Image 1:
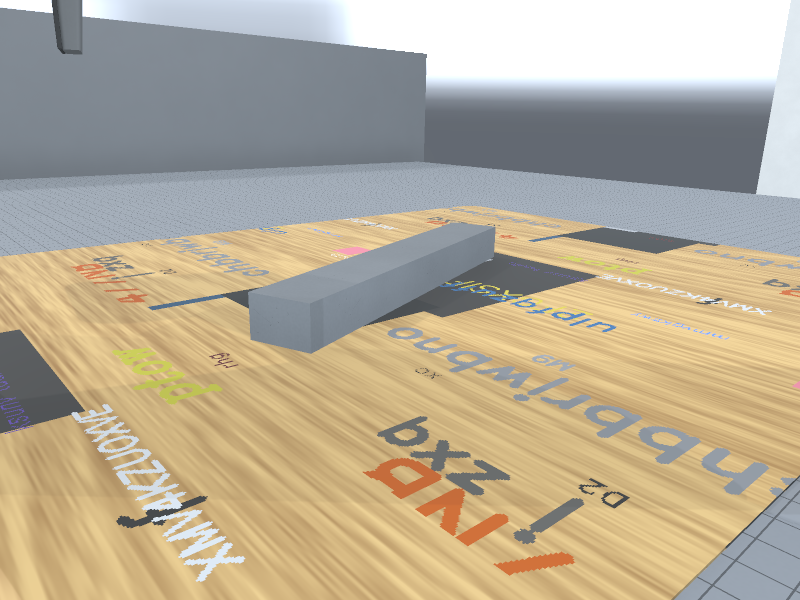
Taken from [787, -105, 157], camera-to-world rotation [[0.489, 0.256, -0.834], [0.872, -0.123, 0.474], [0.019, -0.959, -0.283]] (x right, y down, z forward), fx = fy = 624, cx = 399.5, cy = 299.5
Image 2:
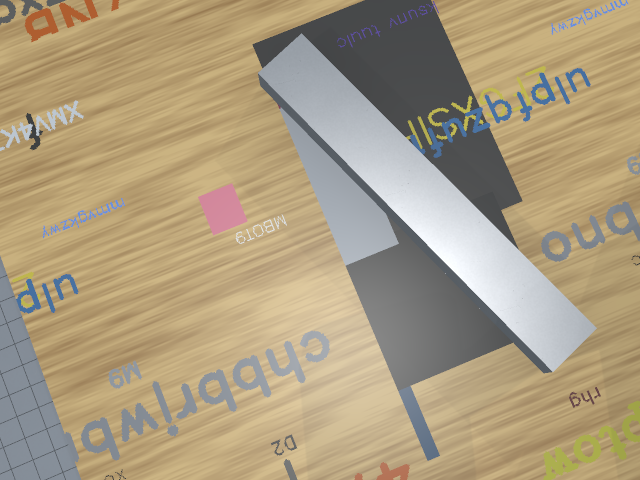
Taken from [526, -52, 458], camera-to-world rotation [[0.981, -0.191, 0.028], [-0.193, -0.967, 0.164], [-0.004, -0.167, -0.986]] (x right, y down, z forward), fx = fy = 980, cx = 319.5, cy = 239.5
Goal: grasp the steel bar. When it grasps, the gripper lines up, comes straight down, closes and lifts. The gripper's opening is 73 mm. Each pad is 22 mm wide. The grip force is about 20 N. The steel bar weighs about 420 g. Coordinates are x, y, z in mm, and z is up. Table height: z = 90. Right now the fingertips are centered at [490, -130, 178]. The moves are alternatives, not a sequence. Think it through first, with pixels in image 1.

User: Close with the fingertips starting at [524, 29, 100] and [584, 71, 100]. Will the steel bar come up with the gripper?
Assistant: Open fingertips: [373, 238] and [522, 255]
Their height above the table: 10 mm
Way in: clear.
The fingers overlap it by 5 mm from their tips.
Width at the pads: 22 mm
Once gripped, the pads press on it head-on.
Weight: about 420 g
Center of mass: [401, 270], 41 mm horizontally from the middle of where it's gripped
The pads can hold that.
Answer: Yes

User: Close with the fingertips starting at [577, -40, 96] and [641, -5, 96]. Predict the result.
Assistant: Open fingertips: [267, 289] and [447, 328]
Their height above the table: 6 mm
Way in: clear.
The fingers overlap it by 9 mm from their tips.
Width at the pads: 25 mm
Once gripped, the pads press on it head-on.
Weight: about 420 g
Center of mass: [401, 270], 50 mm horizontally from the middle of where it's gripped
The pads can hold that.
Answer: It's held firmly, and lifts cleanly.

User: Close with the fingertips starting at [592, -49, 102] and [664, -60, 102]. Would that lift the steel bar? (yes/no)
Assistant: Open fingertips: [254, 287] and [301, 370]
Their height above the table: 12 mm
Way in: clear.
The fingers overlap it by 4 mm from their tips.
They meet a corner or a slope.
That's too steep for friction to hold.
Answer: no

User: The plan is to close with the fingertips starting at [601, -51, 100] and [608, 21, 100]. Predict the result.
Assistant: Open fingertips: [255, 302] and [458, 282]
Their height above the table: 10 mm
Way in: a finger hits the steel bar at [257, 295].
Answer: A finger hits the steel bar on the way in.

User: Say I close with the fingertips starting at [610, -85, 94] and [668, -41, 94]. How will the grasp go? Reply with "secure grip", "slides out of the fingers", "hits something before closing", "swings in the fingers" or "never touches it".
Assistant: Open fingertips: [148, 345] and [384, 394]
Their height above the table: 4 mm
Way in: clear.
Between the pads: nothing. They close 12 mm to the side of it.
Answer: never touches it

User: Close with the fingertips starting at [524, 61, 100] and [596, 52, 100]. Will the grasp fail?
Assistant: Open fingertips: [429, 234] and [506, 265]
Their height above the table: 10 mm
Way in: clear.
The fingers overlap it by 5 mm from their tips.
Width at the pads: 43 mm
Once gripped, the pads press on it head-on.
Weight: about 420 g
Center of mass: [401, 270], 51 mm horizontally from the middle of where it's gripped
The pads can hold that.
Answer: No.
